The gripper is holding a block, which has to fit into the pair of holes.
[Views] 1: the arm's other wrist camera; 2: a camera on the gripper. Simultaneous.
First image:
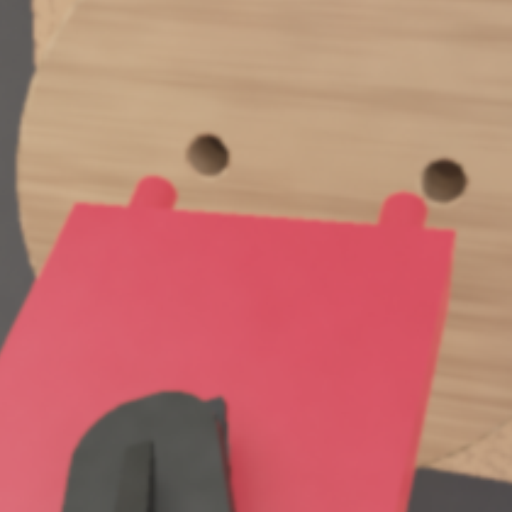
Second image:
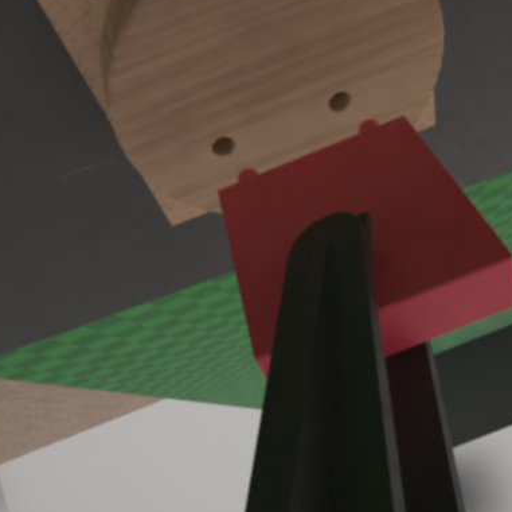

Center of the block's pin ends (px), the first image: [277, 199]
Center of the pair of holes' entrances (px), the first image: [322, 169]
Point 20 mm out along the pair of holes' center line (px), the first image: [291, 220]
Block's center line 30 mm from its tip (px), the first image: [225, 349]
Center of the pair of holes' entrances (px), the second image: [281, 124]
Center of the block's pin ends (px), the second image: [308, 153]
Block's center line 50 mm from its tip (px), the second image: [357, 258]
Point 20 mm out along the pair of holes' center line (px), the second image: [303, 173]
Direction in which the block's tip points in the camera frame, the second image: [-0.22, -0.61, 0.76]
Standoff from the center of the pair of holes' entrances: 13.7 mm
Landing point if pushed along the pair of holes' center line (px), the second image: [293, 120]
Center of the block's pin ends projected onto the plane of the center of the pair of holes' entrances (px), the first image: [299, 165]

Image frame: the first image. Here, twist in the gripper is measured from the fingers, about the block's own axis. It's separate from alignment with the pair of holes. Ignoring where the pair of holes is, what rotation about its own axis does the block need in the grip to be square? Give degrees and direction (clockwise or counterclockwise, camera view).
16° counterclockwise

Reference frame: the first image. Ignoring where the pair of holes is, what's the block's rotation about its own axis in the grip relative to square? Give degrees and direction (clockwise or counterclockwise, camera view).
16° clockwise

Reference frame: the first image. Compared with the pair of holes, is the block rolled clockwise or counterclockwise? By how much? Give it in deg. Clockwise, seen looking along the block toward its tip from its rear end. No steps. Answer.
Counterclockwise, 2 deg

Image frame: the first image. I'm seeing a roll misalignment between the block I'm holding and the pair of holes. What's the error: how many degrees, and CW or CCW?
2° CCW

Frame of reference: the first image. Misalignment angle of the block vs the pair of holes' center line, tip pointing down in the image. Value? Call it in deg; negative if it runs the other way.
-17

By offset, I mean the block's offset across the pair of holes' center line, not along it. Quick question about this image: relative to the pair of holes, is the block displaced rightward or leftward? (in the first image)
It's displaced leftward.

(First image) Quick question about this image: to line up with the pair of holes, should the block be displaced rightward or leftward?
It should be displaced rightward.

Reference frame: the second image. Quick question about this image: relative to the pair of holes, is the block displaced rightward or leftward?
It's displaced rightward.

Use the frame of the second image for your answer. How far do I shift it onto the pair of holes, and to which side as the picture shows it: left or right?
3.3 mm to the left

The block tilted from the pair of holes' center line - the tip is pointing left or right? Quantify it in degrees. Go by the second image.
0 deg
